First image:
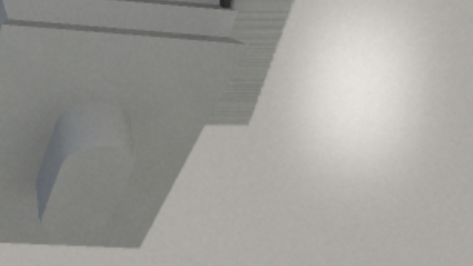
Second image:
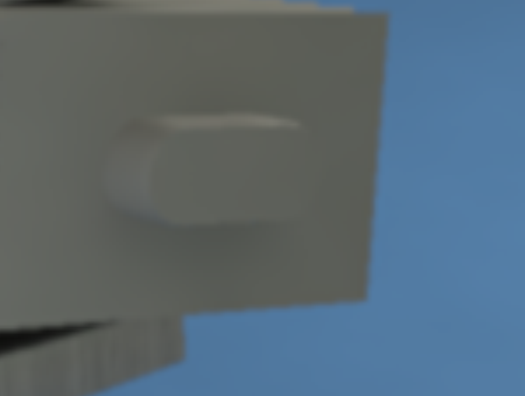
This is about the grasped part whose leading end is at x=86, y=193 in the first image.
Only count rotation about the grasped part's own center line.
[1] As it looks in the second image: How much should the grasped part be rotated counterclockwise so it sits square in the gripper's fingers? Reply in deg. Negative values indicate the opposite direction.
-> 11
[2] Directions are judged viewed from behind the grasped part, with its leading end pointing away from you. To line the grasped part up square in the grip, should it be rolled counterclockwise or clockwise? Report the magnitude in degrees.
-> Clockwise, 11°
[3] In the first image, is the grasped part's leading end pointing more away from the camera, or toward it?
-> Toward
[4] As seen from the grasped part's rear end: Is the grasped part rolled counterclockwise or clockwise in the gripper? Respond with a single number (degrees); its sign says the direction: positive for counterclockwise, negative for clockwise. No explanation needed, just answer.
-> 11
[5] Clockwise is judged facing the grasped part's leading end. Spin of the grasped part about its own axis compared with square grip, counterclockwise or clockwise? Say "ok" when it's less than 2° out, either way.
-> Clockwise
